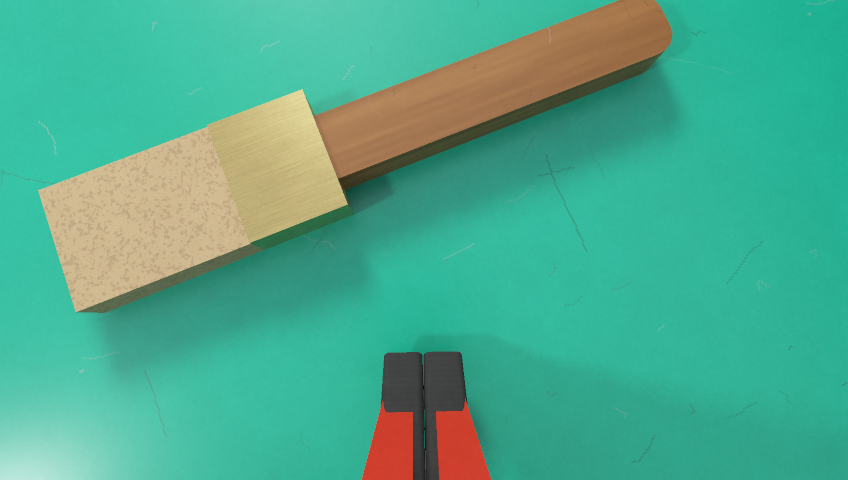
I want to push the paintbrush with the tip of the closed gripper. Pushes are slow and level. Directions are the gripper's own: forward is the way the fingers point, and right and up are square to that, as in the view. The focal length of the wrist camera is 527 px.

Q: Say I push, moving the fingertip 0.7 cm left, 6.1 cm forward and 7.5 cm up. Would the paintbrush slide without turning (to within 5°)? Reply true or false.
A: false

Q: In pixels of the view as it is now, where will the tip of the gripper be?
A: [391, 17]

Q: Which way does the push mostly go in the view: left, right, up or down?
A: up

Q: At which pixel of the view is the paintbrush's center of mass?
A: [337, 150]
